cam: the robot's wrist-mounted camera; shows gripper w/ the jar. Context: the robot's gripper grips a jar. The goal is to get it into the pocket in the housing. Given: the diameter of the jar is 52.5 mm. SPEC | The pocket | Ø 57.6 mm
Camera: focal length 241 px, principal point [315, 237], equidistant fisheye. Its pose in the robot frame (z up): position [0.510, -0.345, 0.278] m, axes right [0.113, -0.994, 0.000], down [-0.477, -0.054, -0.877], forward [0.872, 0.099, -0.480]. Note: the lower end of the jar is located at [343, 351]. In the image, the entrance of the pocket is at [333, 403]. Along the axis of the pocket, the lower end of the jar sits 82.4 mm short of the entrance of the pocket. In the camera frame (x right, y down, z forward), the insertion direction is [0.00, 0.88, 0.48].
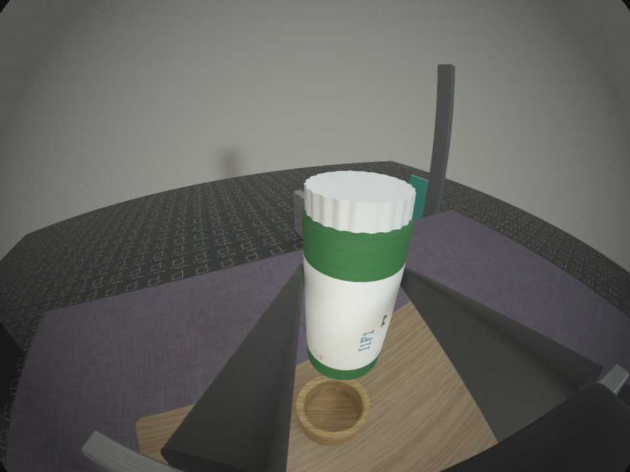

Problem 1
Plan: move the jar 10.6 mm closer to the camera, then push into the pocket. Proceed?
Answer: Yes. It's already straight, so go ahead.

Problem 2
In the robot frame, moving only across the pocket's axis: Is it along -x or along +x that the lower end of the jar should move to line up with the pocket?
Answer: -x

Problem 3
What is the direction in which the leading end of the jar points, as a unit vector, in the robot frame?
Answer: [0.00, 0.00, -1.00]

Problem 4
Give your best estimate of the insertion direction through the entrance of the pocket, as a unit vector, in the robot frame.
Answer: [0.00, 0.00, -1.00]

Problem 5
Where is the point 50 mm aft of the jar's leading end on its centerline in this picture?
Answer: [349, 304]

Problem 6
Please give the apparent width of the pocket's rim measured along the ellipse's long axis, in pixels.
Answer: 59 px

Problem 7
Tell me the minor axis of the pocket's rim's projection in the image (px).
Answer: 50 px

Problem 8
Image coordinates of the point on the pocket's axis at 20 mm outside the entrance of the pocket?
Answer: [334, 396]

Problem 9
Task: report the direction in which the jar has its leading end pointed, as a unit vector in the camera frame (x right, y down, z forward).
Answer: [0.00, 0.88, 0.48]

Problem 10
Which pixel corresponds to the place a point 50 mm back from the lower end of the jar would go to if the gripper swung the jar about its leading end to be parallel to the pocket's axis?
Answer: [349, 304]

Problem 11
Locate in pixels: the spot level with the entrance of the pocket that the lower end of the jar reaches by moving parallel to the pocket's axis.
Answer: [336, 394]

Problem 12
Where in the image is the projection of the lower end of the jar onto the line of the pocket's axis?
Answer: [340, 362]
